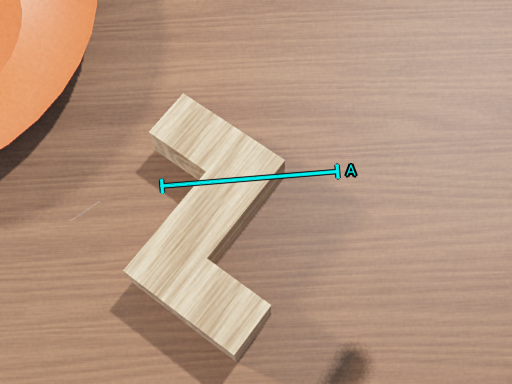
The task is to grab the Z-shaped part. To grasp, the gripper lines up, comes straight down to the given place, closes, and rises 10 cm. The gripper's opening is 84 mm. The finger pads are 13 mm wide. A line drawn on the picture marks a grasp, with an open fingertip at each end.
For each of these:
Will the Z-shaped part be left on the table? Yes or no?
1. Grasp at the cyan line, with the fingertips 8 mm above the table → No
